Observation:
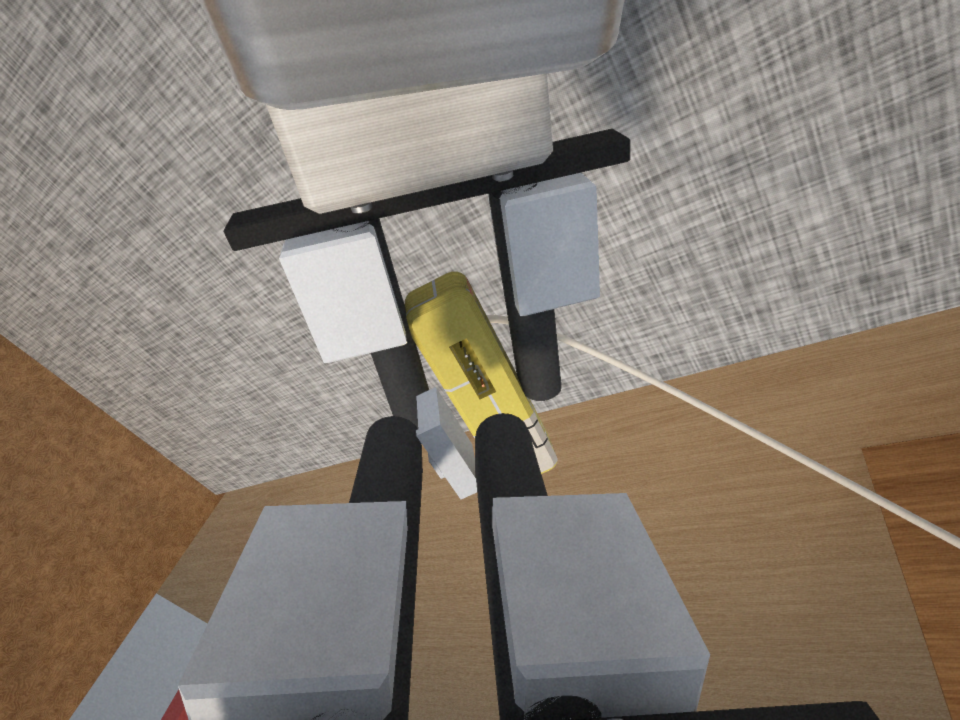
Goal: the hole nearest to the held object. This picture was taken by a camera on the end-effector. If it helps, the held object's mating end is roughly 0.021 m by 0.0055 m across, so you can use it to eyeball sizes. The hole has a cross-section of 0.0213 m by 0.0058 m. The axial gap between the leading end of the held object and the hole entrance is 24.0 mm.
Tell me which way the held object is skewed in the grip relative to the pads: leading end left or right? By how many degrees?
4° left
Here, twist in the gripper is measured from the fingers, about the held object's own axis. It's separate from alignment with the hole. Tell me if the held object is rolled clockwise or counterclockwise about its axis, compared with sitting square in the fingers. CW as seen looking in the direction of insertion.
Counterclockwise
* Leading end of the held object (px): (445, 420)
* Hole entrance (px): (473, 370)
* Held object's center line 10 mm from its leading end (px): (448, 444)
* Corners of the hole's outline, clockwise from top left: (448, 346), (466, 338), (496, 391), (479, 399)
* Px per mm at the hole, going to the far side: 2.8
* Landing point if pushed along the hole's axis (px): (439, 373)
